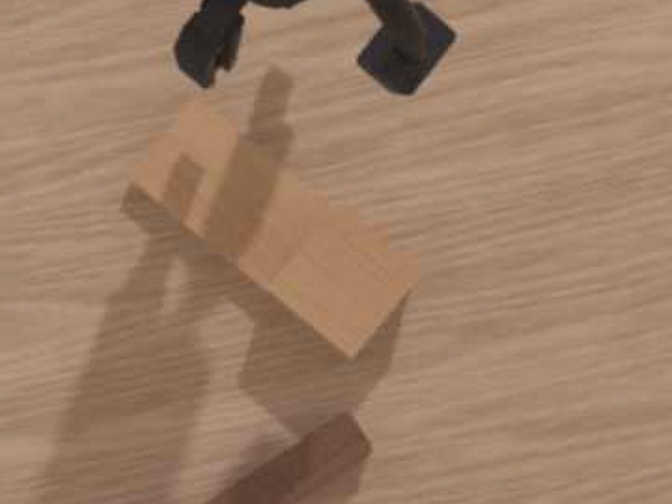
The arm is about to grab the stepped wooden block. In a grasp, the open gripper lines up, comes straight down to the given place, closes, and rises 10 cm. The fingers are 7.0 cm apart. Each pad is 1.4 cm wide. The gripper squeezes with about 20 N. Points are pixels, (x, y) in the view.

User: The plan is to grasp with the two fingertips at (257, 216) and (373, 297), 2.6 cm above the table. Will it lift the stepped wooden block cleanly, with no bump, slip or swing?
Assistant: No
